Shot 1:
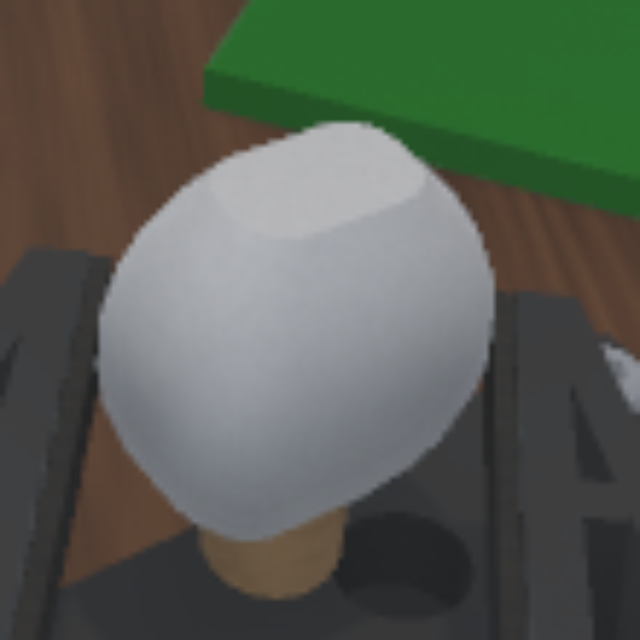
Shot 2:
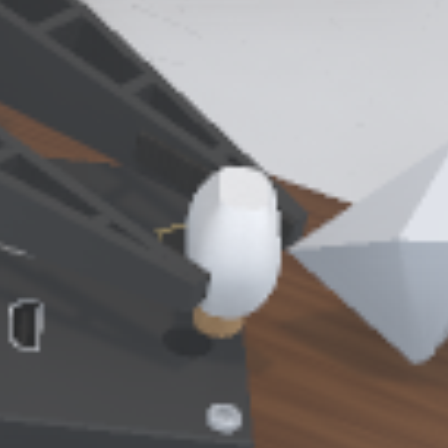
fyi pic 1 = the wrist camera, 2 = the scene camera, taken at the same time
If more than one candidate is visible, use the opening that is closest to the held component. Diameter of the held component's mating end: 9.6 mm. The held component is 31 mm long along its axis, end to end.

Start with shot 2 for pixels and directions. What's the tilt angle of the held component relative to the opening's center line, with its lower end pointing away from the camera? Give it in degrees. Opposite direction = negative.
2
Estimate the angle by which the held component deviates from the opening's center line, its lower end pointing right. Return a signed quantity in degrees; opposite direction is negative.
1
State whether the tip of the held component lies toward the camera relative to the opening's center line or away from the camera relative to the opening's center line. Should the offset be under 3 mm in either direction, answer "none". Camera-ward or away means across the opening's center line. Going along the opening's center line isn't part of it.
away
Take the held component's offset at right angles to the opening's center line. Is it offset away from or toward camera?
Away
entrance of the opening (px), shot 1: [401, 565]
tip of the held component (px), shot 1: [270, 546]
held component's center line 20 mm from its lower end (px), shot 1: [300, 314]
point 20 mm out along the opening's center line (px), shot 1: [428, 333]
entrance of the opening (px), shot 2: [187, 341]
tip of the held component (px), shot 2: [217, 322]
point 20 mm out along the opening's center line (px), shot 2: [205, 254]
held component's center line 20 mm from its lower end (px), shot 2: [234, 237]
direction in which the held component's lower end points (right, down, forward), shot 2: [-0.07, 0.73, 0.68]
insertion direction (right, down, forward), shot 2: [-0.09, 0.75, 0.66]
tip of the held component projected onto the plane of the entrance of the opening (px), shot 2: [217, 323]
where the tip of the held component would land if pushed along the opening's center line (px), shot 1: [269, 550]
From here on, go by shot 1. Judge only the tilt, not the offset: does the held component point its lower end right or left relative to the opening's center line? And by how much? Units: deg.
left, 2 degrees
